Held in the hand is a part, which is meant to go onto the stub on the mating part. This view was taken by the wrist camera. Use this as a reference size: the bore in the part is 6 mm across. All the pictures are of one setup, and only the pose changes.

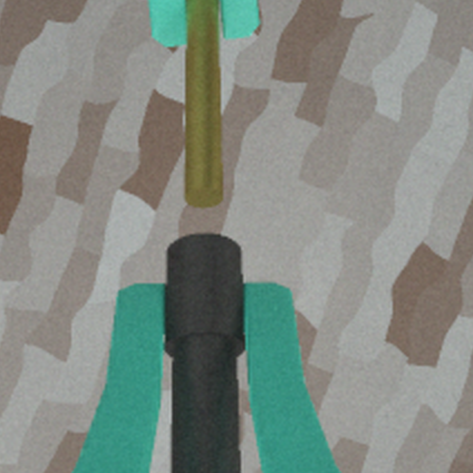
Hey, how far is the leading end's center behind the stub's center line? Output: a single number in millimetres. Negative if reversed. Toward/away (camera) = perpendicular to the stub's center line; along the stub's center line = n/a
0.0
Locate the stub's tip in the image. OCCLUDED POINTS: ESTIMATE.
[203, 198]

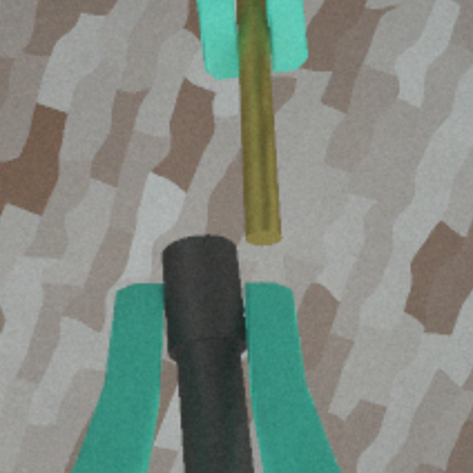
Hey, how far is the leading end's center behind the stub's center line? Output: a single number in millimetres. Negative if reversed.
-13.3
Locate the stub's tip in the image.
[263, 238]

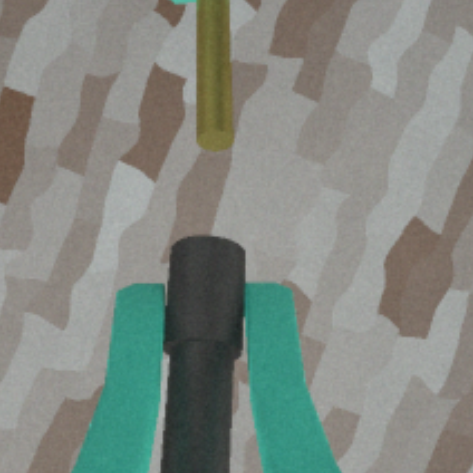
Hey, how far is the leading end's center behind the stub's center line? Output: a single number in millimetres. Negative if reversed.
0.4
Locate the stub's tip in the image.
[215, 141]
